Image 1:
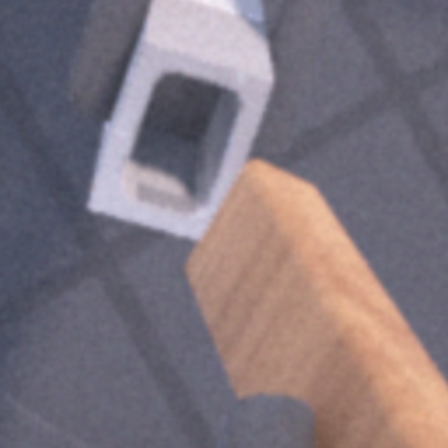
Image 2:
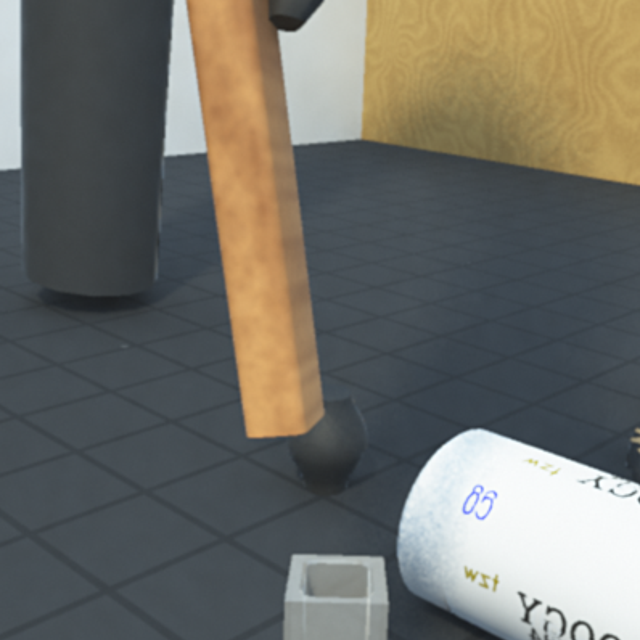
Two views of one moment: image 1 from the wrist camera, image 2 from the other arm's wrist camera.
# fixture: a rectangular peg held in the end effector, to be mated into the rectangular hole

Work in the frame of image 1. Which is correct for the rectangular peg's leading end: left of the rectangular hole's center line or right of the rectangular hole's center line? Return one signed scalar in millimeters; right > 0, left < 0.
5
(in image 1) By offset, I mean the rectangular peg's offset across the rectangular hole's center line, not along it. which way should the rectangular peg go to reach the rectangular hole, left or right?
left
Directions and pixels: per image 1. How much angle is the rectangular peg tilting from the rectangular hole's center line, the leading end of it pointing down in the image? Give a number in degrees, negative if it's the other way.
-2
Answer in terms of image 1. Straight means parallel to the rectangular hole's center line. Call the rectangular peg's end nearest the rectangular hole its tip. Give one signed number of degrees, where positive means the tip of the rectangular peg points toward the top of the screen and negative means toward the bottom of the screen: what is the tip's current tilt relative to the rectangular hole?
2
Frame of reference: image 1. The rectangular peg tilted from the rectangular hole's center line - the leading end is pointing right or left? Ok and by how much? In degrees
Left, 8°
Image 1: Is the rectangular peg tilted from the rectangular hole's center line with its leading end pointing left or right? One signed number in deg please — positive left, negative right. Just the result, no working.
8
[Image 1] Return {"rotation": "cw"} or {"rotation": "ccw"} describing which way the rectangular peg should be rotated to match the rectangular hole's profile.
{"rotation": "ccw"}
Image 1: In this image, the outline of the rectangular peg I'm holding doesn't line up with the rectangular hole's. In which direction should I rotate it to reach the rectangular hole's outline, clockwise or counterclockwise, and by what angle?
Counterclockwise, 11°.
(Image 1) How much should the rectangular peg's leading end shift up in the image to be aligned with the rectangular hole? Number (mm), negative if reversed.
3
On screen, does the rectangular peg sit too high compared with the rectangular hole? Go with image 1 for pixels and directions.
No
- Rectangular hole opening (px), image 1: (180, 144)
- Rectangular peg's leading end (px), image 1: (252, 233)
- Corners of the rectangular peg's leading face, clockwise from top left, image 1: (249, 154), (324, 192), (255, 310), (179, 275)
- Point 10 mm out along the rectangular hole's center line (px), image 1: (179, 179)
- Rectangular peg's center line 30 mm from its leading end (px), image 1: (346, 409)
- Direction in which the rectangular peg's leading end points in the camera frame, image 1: [-0.30, -0.17, 0.94]
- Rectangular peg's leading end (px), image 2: (286, 424)
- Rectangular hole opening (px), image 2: (337, 577)
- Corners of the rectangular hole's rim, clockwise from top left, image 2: (306, 559), (369, 561), (371, 597), (302, 595)
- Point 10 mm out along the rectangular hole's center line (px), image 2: (340, 480)
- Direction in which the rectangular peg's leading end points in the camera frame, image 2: [0.11, 0.96, 0.25]
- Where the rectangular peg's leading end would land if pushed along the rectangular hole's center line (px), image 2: (284, 573)
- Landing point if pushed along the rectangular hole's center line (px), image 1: (247, 175)
